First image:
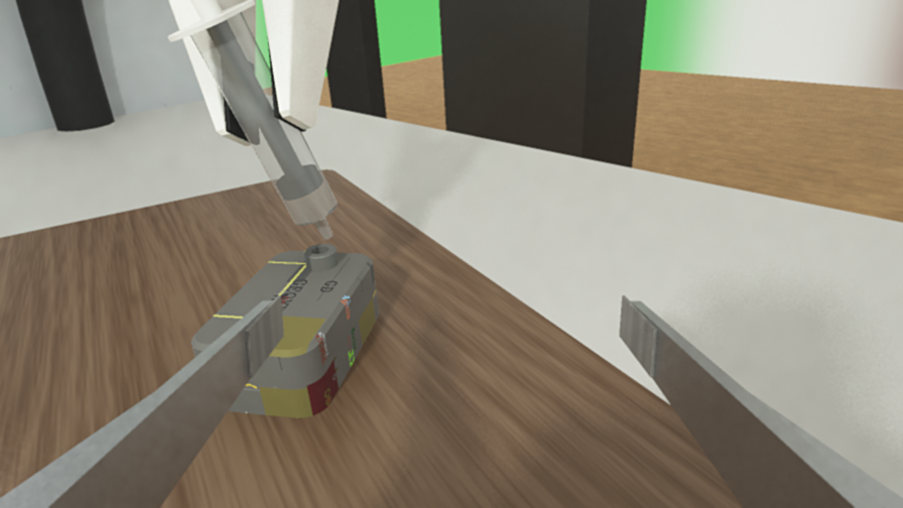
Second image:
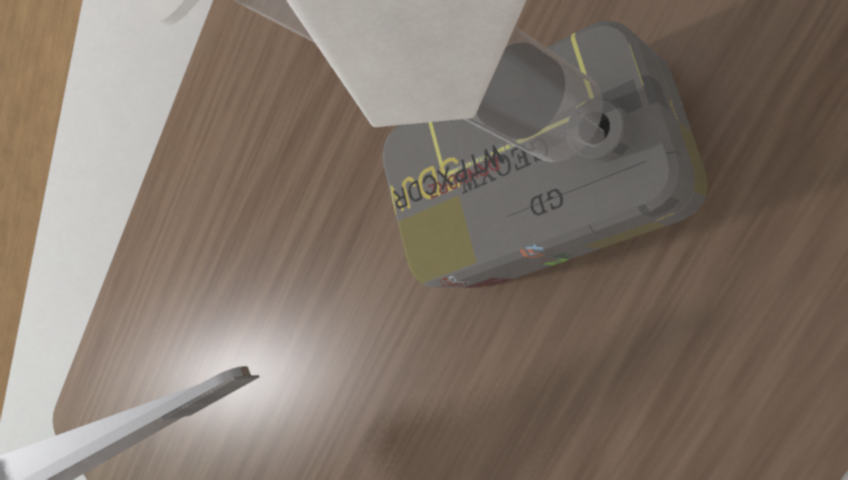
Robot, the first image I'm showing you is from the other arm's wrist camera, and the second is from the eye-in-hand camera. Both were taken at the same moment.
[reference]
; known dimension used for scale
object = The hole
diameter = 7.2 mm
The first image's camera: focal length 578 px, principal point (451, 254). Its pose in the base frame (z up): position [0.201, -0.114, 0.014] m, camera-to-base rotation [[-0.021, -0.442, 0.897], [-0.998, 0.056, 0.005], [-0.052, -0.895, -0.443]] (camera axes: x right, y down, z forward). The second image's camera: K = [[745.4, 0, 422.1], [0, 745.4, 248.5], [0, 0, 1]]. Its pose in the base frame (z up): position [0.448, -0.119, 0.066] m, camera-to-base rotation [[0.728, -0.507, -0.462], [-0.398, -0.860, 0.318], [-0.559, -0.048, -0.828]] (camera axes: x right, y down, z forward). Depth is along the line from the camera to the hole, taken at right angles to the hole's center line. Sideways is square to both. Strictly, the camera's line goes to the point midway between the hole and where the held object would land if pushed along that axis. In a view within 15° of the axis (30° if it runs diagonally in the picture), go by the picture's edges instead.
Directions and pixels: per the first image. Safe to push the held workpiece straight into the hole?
Not yet. Swing the held workpiece's back end 16.9 deg to the right, pivoting on its tip. Move the held workpiece 4.3 mm to the left. Then slide it straight in.
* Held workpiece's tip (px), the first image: (328, 236)
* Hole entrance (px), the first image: (320, 250)
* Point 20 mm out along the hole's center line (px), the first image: (312, 204)
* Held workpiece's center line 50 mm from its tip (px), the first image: (268, 123)
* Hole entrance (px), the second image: (594, 127)
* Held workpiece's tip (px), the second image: (596, 137)
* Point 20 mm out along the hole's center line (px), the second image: (556, 108)
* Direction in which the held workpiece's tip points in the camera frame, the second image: [0.71, 0.23, 0.66]
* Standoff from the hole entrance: 5.5 mm
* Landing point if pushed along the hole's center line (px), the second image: (605, 142)
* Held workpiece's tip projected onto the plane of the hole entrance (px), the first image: (330, 249)
